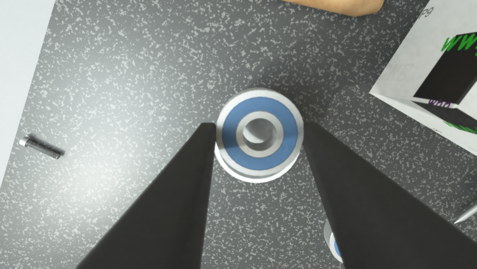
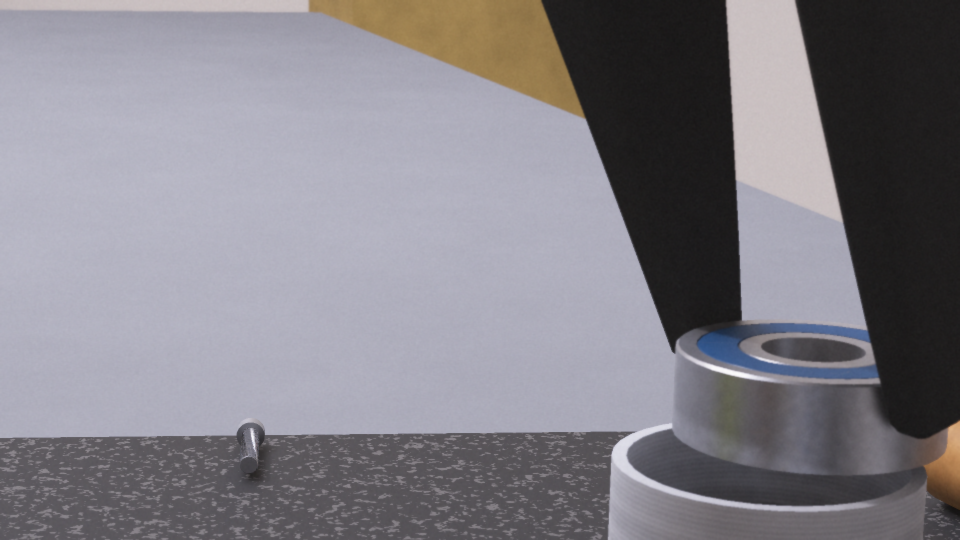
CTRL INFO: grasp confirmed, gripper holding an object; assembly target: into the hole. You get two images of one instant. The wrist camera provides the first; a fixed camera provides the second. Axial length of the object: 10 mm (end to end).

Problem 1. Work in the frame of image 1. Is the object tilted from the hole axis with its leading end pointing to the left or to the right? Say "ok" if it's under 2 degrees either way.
ok
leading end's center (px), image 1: [257, 128]
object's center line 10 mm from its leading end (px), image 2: [813, 351]
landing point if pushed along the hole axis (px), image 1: [257, 127]
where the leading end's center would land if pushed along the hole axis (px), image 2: [806, 453]
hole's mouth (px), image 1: [257, 142]
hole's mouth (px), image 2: [767, 461]
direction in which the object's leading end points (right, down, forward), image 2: [-0.03, 0.98, 0.20]
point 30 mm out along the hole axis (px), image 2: [782, 206]
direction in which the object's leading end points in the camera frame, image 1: [0.00, -0.25, 0.97]
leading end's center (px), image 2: [807, 434]
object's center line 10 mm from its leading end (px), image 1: [259, 134]

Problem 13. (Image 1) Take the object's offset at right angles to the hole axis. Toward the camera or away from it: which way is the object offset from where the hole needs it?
Toward
